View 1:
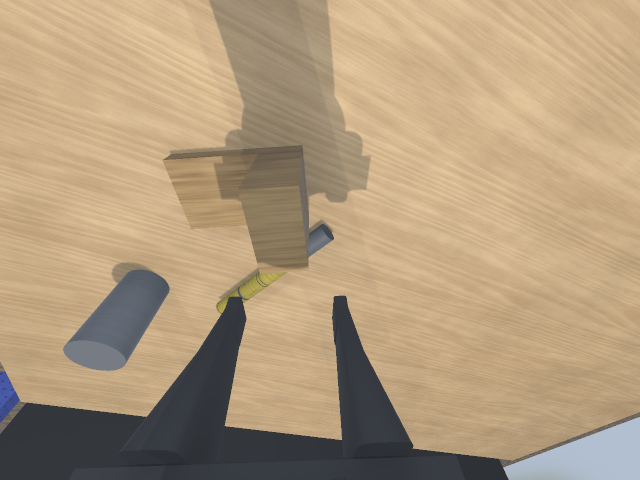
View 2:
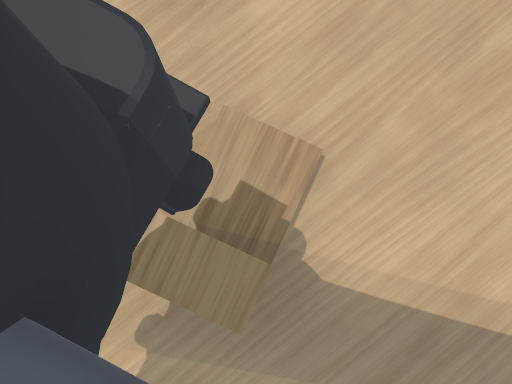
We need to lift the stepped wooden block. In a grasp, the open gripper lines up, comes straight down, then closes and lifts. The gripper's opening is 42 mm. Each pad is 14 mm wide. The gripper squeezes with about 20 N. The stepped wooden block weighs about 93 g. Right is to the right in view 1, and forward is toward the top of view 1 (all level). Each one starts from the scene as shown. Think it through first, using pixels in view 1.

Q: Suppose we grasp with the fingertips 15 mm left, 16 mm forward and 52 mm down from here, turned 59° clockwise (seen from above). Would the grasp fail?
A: Open fingertips: (245, 196) and (287, 247)
Their height above the table: 50 mm
Way in: a finger hits the stepped wooden block at (300, 268).
Answer: Yes

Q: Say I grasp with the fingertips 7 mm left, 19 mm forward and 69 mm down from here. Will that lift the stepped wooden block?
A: Open fingertips: (251, 205) and (315, 205)
Their height above the table: 33 mm
Way in: clear.
The fingers overlap it by 37 mm from their tips.
Width at the pads: 29 mm
Once gripped, the pads press on it head-on.
Weight: about 93 g
Center of mass: (264, 199), 14 mm horizontally from the middle of where it's gripped
The pads can hold that.
Answer: Yes.

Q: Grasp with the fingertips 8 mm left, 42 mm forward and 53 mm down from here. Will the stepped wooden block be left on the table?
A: Open fingertips: (237, 180) and (313, 181)
Their height above the table: 49 mm
Way in: clear.
The fingers overlap it by 22 mm from their tips.
Width at the pads: 29 mm
Once gripped, the pads press on it head-on.
Weight: about 93 g
Center of mass: (264, 199), 27 mm horizontally from the middle of where it's gripped
The pads can hold that.
Answer: No

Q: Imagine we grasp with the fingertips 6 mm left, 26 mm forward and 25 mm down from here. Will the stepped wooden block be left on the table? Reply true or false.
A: Open fingertips: (233, 233) and (318, 233)
Their height above the table: 77 mm
Way in: clear.
Between the pads: nothing. They close 6 mm short of it.
Answer: true

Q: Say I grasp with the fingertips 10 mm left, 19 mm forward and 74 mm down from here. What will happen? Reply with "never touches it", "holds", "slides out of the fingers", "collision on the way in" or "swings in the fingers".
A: Open fingertips: (248, 200) and (311, 200)
Their height above the table: 28 mm
Way in: clear.
The fingers overlap it by 43 mm from their tips.
Width at the pads: 29 mm
Once gripped, the pads press on it head-on.
Weight: about 93 g
Center of mass: (264, 199), 14 mm horizontally from the middle of where it's gripped
The pads can hold that.
Answer: holds
